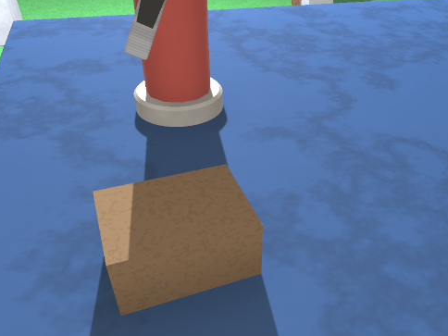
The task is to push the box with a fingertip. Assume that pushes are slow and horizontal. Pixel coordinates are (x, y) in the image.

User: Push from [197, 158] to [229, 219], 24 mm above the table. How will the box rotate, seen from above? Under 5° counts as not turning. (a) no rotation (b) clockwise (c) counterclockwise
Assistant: b

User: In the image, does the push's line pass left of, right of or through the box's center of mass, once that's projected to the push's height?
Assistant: Right of it

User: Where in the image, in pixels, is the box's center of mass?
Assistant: [178, 233]
